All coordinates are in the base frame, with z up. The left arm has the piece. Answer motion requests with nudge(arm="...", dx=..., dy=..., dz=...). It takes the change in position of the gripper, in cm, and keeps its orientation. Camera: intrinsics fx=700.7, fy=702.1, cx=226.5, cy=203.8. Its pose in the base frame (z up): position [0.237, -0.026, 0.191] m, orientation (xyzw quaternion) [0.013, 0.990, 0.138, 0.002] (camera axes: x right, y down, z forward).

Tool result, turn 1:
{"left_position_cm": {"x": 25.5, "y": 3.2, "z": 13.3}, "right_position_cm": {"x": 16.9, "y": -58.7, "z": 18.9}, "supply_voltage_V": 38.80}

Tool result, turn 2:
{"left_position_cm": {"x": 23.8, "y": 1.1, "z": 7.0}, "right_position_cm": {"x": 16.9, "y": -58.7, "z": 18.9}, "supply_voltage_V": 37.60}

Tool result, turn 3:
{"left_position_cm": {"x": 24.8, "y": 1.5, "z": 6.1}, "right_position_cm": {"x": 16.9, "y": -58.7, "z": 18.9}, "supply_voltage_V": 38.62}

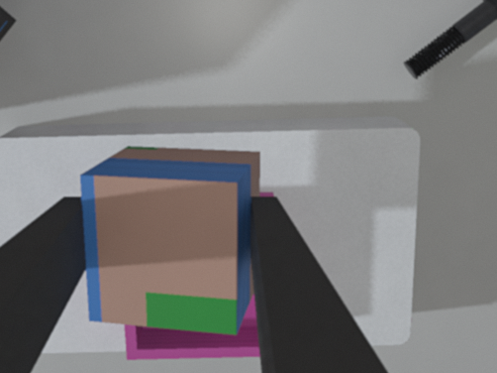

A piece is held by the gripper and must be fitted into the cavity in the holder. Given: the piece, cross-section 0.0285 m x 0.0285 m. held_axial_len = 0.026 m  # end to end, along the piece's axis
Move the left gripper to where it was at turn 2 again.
nudge(arm="left", dx=-1.0, dy=-0.4, dz=0.9)
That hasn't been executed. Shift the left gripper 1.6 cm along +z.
nudge(arm="left", dx=0.0, dy=0.0, dz=1.6)
